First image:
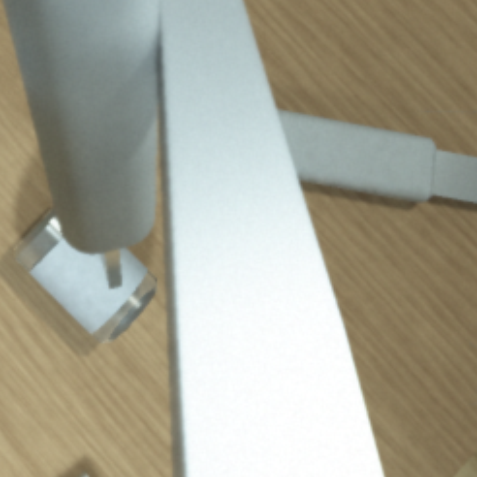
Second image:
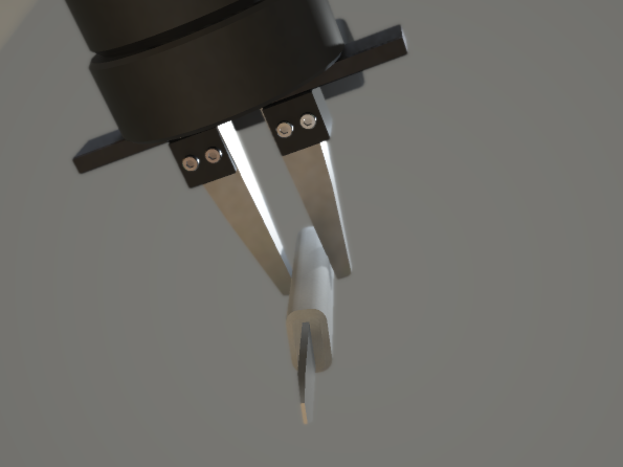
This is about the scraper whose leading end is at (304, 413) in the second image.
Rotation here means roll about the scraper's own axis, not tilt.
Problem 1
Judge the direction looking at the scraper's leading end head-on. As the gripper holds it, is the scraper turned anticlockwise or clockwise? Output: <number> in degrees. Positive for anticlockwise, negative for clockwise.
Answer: -14

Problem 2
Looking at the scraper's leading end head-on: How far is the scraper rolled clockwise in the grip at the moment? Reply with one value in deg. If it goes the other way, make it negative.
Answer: 14

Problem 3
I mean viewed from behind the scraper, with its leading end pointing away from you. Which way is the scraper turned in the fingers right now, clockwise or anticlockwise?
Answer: anticlockwise
